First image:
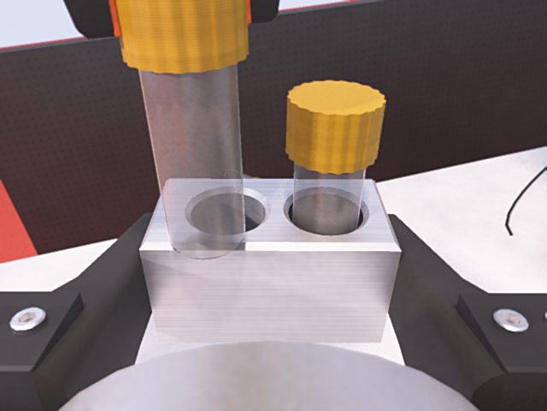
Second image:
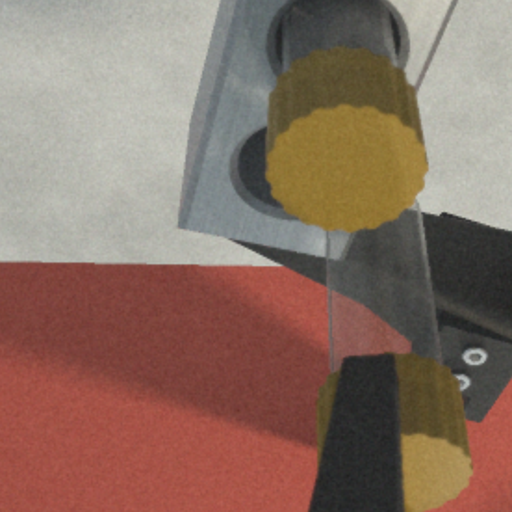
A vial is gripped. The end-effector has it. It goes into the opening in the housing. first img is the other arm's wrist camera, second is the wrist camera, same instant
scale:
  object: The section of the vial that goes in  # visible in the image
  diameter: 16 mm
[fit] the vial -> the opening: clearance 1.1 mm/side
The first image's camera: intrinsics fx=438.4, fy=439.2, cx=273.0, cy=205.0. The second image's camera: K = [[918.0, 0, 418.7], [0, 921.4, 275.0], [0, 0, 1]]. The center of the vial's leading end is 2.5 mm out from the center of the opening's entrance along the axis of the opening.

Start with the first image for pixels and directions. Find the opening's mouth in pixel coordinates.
(228, 208)
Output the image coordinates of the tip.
(207, 237)
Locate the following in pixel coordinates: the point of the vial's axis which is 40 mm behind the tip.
(185, 39)
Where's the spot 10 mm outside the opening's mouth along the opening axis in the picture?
(225, 172)
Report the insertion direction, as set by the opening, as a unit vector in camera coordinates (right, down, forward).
[-0.01, 0.83, 0.56]
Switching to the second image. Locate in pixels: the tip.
(372, 214)
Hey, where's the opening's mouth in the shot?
(294, 172)
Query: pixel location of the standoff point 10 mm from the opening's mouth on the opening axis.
(295, 213)
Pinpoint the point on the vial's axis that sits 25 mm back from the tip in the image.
(382, 328)
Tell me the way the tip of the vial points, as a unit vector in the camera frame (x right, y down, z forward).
[-0.09, -0.72, 0.69]
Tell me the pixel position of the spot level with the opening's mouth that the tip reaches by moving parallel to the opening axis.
(372, 204)
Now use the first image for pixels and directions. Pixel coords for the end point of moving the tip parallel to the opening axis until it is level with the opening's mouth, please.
(208, 246)
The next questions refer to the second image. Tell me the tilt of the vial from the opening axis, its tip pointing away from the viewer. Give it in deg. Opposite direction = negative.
-1
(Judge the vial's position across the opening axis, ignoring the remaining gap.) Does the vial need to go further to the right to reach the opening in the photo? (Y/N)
N
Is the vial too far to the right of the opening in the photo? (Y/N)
Y
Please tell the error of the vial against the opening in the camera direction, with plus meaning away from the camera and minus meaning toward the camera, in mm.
+8 mm
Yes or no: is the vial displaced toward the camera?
No
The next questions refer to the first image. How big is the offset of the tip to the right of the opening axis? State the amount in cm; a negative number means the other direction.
-0.5
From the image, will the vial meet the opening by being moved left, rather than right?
No
